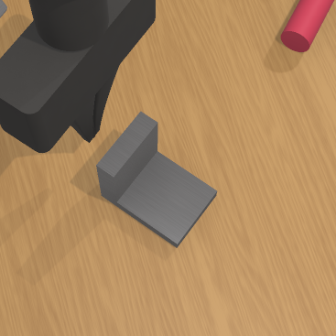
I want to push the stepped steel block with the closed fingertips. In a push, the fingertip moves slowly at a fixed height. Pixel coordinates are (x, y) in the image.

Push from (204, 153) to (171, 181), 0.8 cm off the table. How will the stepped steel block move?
It slides, and turns clockwise by about 15° (seen from above).
